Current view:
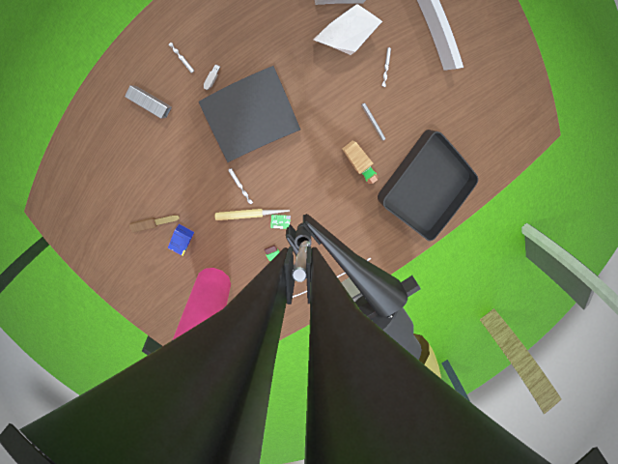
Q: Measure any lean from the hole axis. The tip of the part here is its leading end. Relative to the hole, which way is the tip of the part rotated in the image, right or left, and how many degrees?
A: Right, 2 degrees

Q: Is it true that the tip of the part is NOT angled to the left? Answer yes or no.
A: yes

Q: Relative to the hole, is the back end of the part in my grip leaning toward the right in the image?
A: No

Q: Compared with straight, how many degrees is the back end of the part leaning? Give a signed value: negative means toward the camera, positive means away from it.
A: -12°

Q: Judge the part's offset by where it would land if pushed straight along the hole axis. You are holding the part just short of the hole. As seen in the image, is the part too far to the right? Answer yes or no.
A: Yes

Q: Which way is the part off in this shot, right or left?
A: It's off to the right.
